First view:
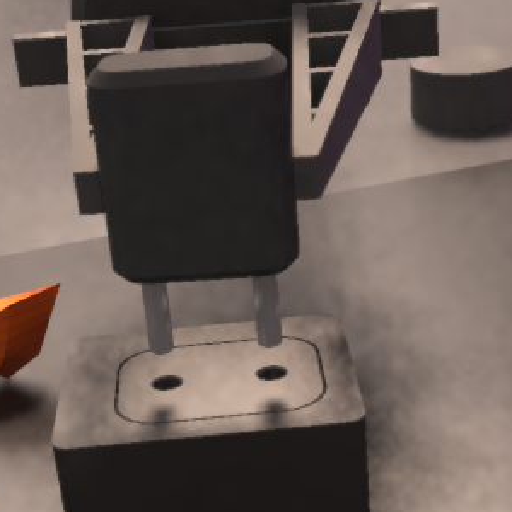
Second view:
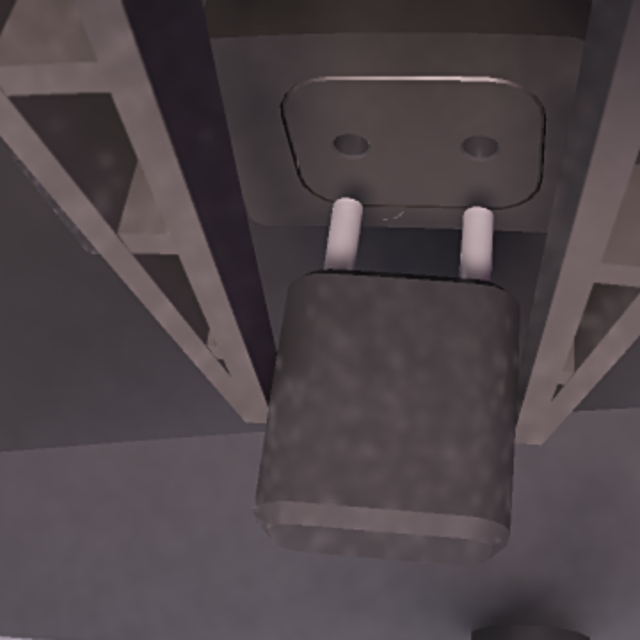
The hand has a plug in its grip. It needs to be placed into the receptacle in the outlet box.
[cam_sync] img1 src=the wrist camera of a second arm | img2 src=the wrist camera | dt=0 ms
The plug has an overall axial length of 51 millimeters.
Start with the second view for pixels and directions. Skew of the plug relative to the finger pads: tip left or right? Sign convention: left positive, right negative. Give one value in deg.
0.0
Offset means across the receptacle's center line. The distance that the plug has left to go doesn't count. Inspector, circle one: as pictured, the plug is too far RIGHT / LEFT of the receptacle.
Right
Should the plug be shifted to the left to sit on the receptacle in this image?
Yes
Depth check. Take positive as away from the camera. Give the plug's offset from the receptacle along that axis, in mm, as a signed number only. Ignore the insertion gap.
+4
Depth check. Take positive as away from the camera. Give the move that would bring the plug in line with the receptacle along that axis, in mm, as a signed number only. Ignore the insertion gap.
-4
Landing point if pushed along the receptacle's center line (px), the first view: (220, 388)
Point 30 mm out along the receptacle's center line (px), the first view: (202, 221)
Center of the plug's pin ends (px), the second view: (413, 208)
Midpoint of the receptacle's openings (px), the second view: (415, 147)
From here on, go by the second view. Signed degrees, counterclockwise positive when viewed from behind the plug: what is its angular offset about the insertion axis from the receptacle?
-4.4
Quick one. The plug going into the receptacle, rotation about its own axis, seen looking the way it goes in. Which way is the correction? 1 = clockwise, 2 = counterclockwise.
2
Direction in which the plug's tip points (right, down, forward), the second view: [0.09, -0.94, 0.34]
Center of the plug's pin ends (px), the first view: (215, 347)
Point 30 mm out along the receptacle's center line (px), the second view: (397, 322)
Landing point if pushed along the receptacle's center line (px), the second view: (417, 165)
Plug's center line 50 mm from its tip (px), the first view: (185, 62)
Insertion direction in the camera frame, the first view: [0.08, 0.88, 0.46]
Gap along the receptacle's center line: 8 mm
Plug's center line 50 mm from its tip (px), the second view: (380, 539)
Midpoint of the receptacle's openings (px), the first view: (219, 377)
